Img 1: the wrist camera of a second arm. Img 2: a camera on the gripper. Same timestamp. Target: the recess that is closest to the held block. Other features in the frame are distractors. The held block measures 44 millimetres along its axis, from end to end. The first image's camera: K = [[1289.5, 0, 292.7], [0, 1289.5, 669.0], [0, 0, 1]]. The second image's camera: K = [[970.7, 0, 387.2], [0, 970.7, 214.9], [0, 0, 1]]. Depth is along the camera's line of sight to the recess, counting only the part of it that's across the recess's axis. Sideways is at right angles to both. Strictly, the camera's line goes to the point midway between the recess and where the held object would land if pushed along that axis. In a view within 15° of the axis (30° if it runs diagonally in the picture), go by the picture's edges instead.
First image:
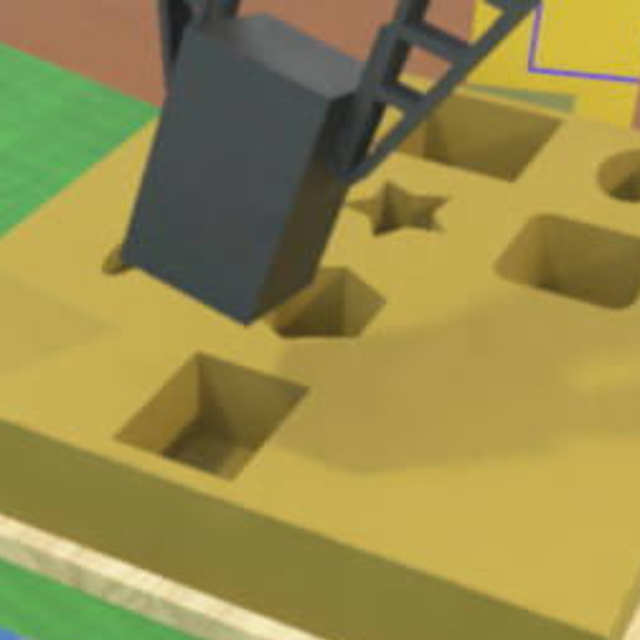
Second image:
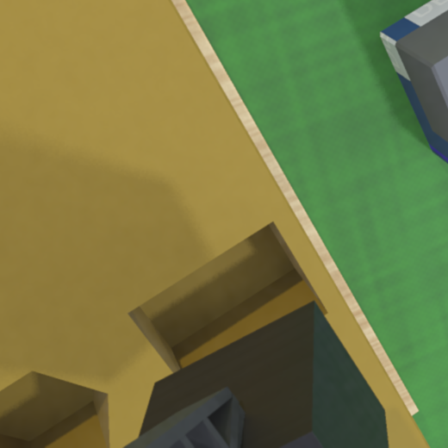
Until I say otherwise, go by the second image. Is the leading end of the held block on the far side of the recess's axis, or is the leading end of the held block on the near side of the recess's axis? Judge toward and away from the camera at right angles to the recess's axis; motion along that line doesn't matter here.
near side
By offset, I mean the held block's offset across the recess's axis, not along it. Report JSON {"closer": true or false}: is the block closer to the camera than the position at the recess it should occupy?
{"closer": true}
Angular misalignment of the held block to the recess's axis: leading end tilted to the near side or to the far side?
far side
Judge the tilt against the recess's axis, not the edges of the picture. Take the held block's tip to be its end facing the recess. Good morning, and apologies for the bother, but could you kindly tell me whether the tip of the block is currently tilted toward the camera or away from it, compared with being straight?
Away
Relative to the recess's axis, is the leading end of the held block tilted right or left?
right
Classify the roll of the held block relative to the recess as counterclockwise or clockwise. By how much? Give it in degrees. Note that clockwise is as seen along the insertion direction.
counterclockwise, 2.8 degrees
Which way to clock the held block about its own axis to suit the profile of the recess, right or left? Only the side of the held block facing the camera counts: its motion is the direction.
right
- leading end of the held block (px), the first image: (220, 272)
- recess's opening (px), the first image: (213, 413)
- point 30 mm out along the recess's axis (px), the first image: (210, 293)
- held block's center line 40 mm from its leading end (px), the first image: (288, 73)
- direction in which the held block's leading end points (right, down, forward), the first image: [-0.35, 0.73, 0.58]
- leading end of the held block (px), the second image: (271, 396)
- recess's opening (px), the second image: (232, 313)
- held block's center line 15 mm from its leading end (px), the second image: (267, 440)
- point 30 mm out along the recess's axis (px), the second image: (273, 384)
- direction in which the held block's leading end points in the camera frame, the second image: [-0.06, -0.37, 0.93]
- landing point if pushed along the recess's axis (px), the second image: (224, 312)
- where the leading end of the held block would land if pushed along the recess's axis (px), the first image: (222, 411)
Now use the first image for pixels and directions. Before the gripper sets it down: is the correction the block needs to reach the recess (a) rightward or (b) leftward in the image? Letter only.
b
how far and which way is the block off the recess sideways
2.1 mm right
